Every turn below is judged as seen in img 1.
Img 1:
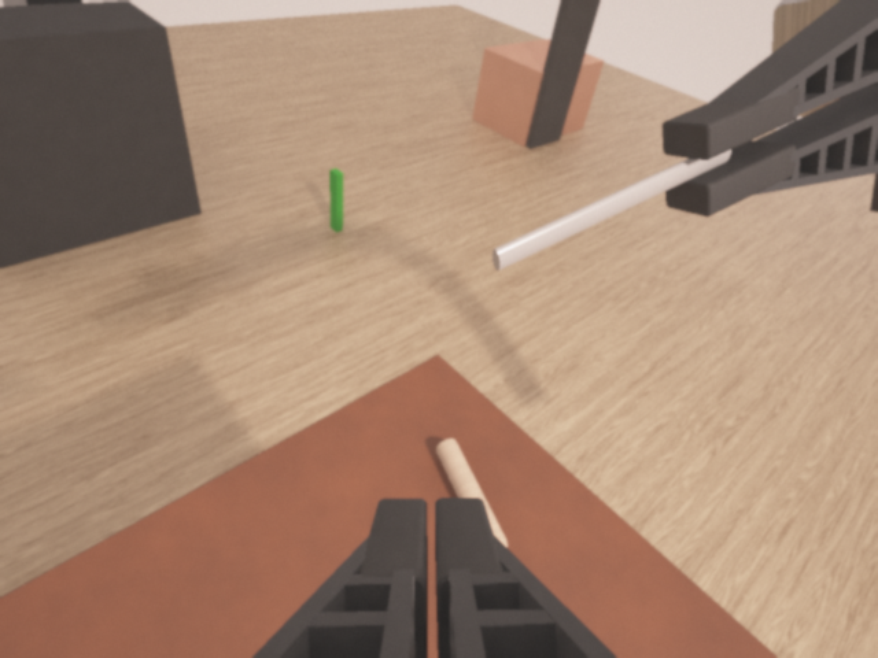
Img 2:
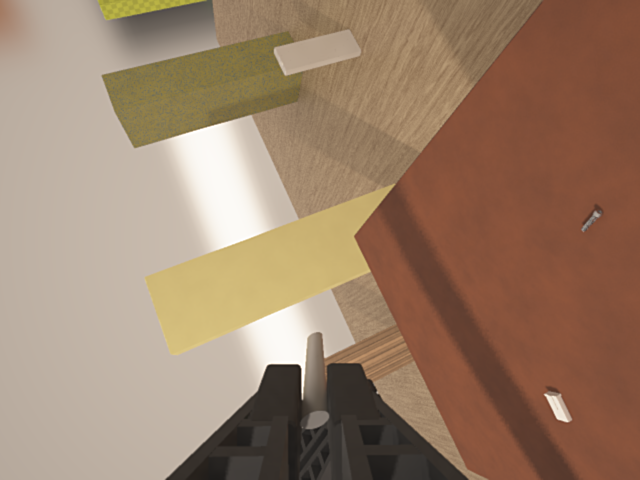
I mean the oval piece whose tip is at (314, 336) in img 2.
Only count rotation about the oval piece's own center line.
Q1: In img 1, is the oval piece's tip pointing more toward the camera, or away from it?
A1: Toward
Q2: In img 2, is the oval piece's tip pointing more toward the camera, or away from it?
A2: Away
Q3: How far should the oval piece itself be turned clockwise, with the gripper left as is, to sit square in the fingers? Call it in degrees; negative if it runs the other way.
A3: -21
